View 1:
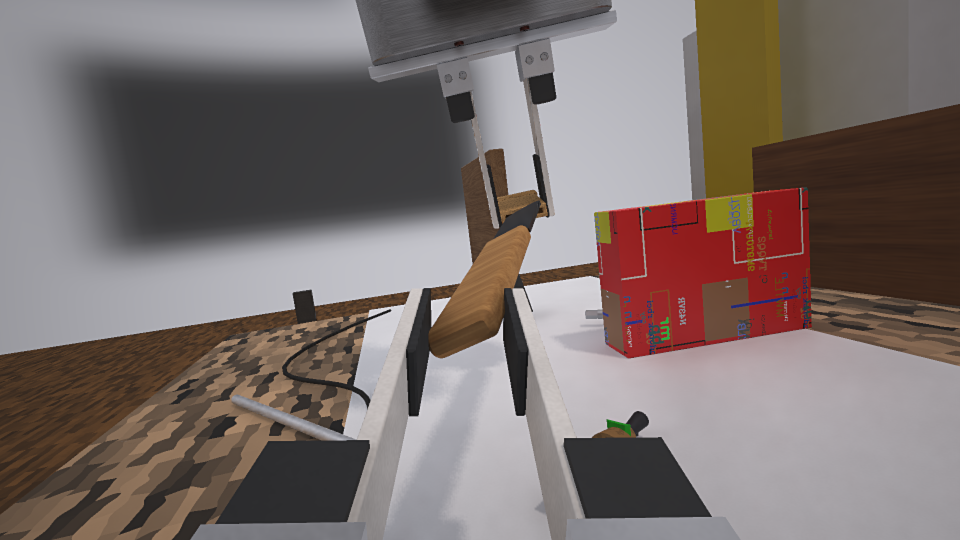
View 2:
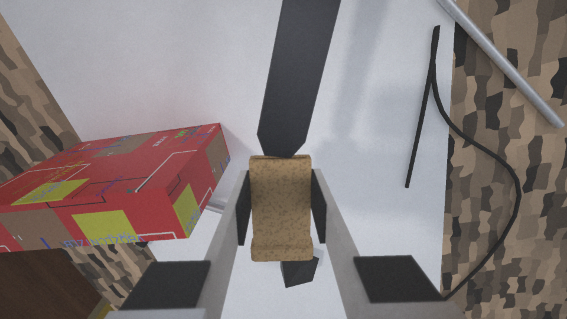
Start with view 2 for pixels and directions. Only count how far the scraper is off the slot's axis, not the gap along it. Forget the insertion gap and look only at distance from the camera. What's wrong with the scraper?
Too close to the camera.
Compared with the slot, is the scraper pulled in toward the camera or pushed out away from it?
Pulled in
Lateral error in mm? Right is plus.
-1.0 mm
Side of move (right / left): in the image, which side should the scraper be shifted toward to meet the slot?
Right
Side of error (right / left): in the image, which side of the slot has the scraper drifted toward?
Left
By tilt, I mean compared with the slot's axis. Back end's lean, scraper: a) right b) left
a
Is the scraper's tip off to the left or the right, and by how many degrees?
The left, 13°
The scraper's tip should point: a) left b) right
b
